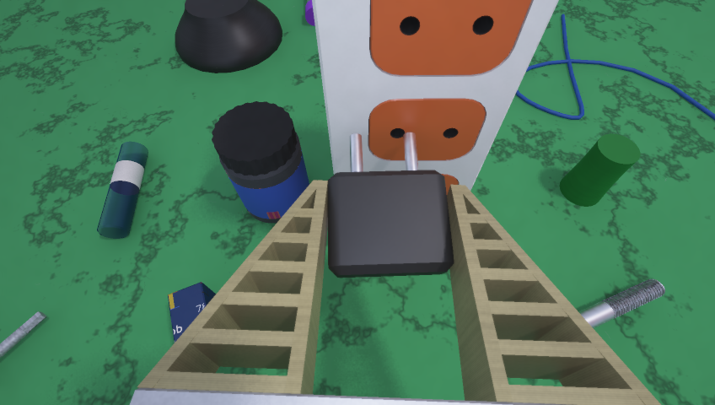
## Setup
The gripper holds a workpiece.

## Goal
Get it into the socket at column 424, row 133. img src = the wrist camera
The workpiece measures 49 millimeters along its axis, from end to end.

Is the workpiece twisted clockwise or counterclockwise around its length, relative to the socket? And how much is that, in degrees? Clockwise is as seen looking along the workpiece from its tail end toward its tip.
2° clockwise

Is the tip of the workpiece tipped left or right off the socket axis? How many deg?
0°

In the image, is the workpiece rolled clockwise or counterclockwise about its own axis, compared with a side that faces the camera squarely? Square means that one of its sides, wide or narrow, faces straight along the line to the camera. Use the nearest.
clockwise

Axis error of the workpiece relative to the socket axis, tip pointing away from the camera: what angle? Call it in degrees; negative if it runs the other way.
-15

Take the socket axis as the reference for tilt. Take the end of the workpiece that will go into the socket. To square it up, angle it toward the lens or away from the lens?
Away from the lens

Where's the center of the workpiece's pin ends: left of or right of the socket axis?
left

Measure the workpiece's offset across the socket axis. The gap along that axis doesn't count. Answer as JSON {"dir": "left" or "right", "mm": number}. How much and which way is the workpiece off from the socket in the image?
{"dir": "left", "mm": 15}

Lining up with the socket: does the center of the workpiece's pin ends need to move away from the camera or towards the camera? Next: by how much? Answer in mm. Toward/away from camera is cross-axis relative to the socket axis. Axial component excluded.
4 mm away

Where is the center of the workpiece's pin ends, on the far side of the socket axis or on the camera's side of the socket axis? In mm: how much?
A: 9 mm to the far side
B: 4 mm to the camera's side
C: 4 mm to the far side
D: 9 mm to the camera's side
B
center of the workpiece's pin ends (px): [382, 134]
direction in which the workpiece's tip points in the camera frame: [-0.03, -0.95, 0.30]
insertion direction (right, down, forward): [0.01, -0.85, 0.53]
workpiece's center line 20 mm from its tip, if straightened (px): [383, 180]
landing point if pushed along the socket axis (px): [382, 130]
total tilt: 15°
